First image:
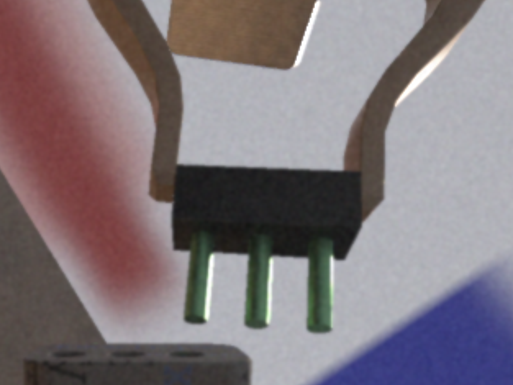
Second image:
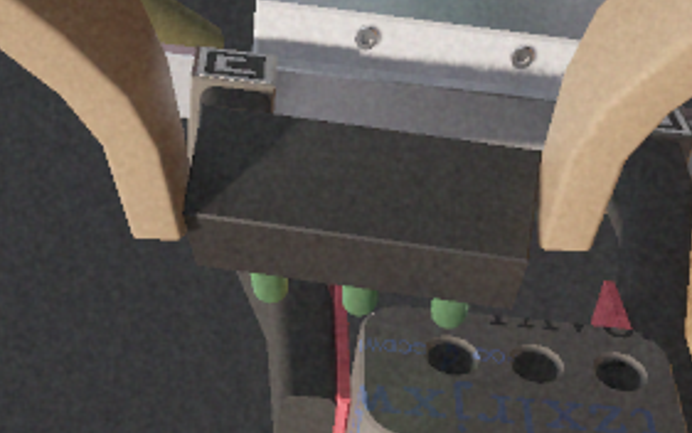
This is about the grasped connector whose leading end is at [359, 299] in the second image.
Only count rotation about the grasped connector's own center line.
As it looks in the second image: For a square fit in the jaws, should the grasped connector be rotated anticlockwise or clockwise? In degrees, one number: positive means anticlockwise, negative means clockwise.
7
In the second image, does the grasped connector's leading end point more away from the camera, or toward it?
away
